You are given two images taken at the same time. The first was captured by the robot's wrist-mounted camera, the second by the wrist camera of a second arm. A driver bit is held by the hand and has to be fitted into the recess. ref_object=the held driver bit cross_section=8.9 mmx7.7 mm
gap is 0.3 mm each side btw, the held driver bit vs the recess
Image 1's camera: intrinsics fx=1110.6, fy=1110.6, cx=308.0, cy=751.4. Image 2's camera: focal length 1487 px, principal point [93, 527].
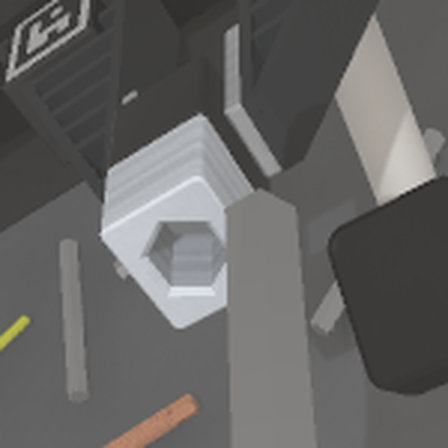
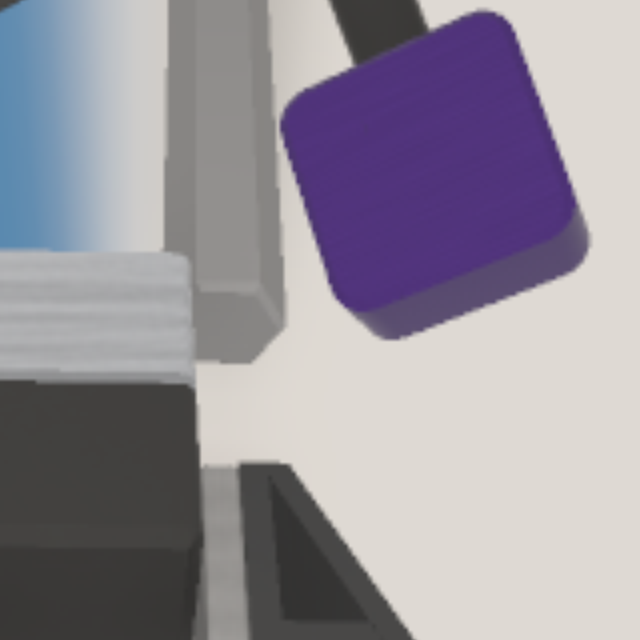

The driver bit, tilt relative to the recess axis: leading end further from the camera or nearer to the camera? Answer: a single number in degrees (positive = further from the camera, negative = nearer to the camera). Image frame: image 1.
1.2
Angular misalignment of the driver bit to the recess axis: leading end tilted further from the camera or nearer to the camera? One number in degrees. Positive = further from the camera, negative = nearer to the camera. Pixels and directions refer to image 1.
1.2
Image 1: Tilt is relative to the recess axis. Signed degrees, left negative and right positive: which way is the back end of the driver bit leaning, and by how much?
+1.7°
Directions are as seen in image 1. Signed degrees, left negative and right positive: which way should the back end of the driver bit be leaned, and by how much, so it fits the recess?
-1.7°
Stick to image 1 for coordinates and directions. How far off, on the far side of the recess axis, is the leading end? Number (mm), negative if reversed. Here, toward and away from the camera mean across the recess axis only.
-6
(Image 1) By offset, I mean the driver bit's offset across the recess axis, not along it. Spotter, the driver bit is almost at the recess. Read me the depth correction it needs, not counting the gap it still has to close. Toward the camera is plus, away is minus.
-6 mm
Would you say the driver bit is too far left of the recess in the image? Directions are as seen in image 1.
No
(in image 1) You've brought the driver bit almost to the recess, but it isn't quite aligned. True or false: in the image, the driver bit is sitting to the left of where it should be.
False
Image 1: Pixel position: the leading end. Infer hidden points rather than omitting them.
[260, 223]
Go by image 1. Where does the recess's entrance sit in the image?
[187, 259]
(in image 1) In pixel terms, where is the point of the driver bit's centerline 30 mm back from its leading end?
[271, 413]
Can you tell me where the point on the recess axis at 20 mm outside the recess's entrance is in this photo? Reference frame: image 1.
[182, 381]
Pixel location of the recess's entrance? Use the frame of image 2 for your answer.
[83, 334]
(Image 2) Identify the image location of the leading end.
[224, 328]
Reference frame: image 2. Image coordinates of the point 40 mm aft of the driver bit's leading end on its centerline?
[218, 19]
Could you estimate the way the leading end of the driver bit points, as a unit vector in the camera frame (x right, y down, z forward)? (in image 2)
[-0.04, 0.76, -0.64]
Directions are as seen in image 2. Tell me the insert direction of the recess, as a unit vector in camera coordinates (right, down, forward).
[-0.01, 0.77, -0.64]
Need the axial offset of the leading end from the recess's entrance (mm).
1 mm
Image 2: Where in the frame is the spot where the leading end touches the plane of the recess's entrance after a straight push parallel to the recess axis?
[225, 340]
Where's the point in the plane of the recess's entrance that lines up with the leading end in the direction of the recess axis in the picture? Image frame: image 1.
[260, 217]
